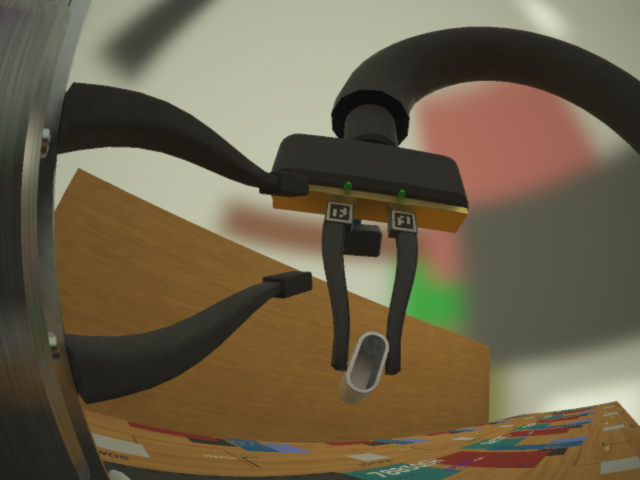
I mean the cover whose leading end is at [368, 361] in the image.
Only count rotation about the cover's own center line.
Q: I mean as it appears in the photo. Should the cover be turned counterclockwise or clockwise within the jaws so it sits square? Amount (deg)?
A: 15.1° counterclockwise

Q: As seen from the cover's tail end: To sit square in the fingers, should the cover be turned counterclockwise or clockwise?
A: Clockwise

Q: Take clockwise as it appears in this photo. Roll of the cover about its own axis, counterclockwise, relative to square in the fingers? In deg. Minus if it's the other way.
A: -15.1
